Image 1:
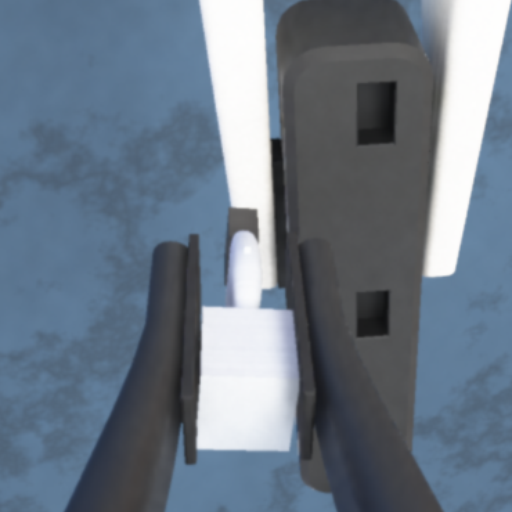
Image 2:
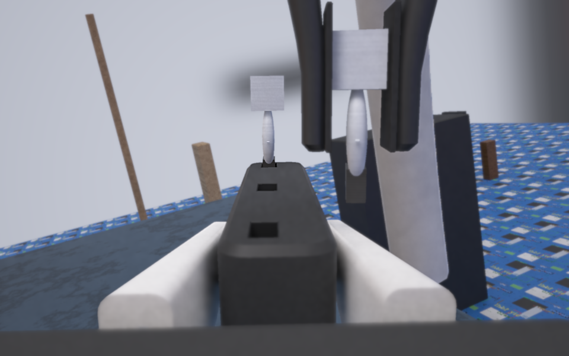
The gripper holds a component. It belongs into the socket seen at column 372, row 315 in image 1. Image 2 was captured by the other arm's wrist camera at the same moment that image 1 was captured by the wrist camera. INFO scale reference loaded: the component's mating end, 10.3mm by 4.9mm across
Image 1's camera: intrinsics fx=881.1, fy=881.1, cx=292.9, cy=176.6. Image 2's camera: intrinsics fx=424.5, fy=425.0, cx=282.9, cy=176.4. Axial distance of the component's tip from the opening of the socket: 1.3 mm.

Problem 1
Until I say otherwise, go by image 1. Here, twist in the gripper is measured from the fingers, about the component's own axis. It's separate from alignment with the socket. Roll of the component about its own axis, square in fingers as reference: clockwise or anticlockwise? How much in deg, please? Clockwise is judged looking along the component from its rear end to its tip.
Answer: clockwise, 5°
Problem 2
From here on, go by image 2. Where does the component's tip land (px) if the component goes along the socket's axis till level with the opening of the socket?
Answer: [354, 203]
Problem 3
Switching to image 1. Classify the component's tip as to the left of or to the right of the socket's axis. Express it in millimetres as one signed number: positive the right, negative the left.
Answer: -21.4
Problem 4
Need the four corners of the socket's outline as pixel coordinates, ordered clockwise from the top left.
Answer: [357, 293], [389, 290], [387, 336], [356, 338]
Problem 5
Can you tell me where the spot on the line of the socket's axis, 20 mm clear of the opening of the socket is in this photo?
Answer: [389, 395]
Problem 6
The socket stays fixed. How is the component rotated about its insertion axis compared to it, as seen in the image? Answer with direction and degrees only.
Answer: clockwise 9 degrees
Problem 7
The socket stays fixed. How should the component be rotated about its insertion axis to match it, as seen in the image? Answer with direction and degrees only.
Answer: counterclockwise 9 degrees
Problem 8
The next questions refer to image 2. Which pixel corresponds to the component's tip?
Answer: [354, 198]
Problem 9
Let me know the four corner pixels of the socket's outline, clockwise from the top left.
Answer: [258, 183], [276, 183], [276, 190], [257, 191]
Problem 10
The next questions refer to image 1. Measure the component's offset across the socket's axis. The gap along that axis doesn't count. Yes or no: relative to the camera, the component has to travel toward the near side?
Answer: No
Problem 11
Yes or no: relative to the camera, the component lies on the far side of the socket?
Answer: No
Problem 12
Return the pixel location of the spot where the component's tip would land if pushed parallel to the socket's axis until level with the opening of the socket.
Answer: [240, 226]
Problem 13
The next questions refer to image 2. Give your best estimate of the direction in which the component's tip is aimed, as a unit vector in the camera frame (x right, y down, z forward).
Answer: [0.01, 0.98, 0.19]
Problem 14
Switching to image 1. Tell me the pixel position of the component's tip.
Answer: [240, 230]
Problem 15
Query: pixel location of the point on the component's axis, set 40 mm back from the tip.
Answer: [246, 409]
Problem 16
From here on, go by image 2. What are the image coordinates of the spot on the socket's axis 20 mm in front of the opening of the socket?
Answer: [265, 122]
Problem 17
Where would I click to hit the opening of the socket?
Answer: [267, 186]
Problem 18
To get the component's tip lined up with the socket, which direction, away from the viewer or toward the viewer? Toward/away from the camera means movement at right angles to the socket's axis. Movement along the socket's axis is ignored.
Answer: away
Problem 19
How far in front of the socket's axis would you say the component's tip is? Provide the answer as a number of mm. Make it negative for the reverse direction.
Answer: 20.8
